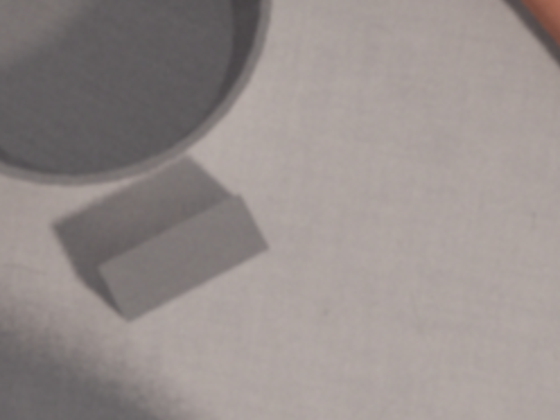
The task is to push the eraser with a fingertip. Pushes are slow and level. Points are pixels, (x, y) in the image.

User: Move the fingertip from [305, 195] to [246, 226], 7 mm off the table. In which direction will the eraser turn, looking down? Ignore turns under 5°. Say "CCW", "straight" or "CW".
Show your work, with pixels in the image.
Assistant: In the image, it goes mostly left.
The center of mass is at [184, 259].
The push's line passes through the center of mass.
Pushing left, through the center of mass, slides it with almost no turn.
Answer: straight
